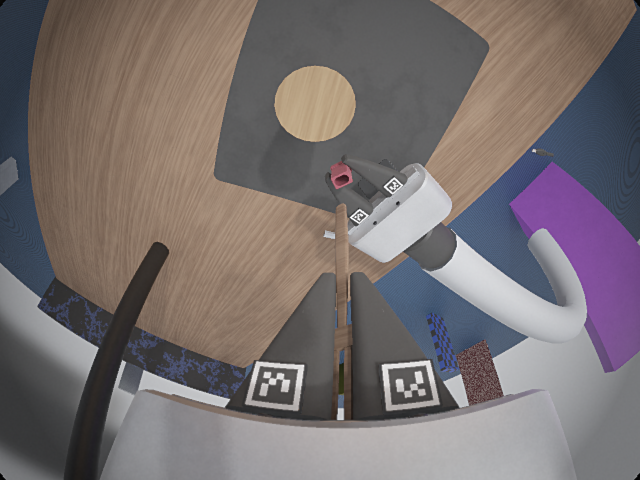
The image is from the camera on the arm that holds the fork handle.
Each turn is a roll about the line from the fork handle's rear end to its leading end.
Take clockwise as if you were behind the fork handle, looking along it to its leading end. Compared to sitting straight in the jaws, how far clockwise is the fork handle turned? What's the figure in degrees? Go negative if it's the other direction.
-26
